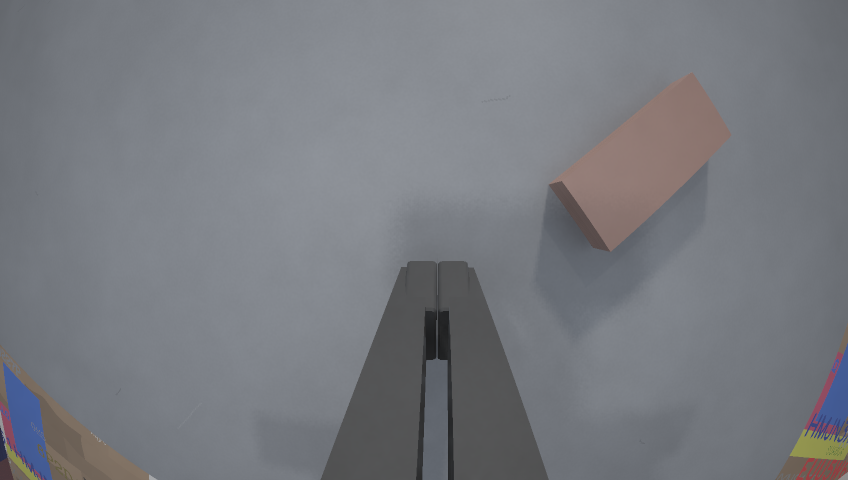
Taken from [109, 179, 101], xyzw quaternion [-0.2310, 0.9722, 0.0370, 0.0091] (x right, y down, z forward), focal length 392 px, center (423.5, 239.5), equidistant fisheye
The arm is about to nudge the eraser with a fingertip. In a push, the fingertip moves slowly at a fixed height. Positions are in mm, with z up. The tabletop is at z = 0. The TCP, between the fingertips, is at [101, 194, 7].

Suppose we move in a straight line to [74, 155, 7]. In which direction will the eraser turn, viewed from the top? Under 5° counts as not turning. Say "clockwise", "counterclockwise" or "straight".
straight
